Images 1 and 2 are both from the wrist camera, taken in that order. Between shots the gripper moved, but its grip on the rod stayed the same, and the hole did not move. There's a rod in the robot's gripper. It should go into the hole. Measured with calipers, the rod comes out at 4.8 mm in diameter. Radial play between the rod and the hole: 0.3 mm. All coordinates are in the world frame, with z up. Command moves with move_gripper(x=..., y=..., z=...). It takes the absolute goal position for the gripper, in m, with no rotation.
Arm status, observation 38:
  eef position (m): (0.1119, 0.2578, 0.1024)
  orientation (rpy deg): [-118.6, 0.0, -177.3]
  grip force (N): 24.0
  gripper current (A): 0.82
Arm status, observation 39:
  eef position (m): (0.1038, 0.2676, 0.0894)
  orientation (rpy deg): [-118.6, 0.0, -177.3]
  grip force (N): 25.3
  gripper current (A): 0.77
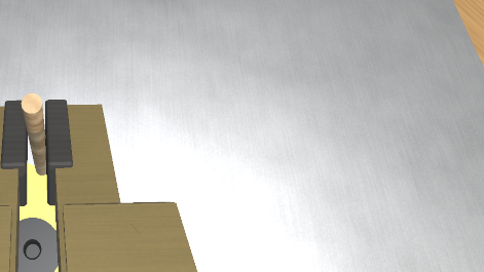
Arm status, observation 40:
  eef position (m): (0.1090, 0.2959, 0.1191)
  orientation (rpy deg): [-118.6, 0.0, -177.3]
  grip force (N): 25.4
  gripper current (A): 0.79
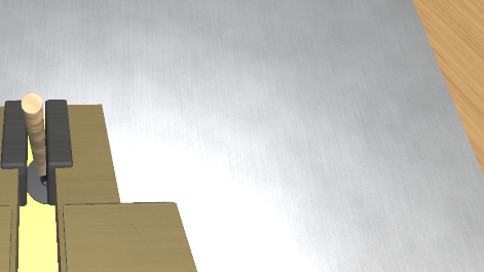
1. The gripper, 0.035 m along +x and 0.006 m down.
move_gripper(x=0.1440, y=0.2959, z=0.1131)

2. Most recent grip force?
25.4 N
